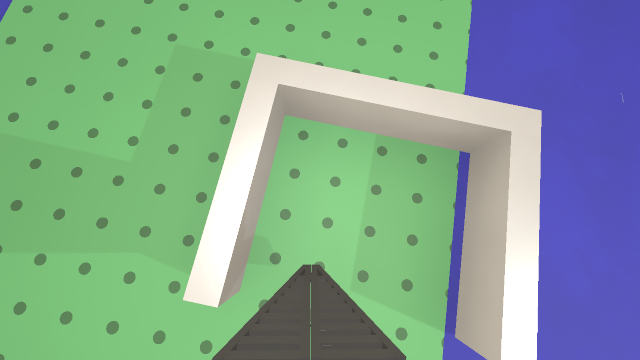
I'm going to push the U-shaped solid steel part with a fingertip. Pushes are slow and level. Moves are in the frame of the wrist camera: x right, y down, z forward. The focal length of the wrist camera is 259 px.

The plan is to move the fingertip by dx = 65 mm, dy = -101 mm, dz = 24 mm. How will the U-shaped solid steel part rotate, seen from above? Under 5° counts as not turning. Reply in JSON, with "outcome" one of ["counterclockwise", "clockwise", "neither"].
{"outcome": "neither"}

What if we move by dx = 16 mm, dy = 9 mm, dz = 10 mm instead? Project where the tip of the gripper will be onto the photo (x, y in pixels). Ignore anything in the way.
(341, 284)

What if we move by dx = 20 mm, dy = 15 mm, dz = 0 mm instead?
(349, 306)
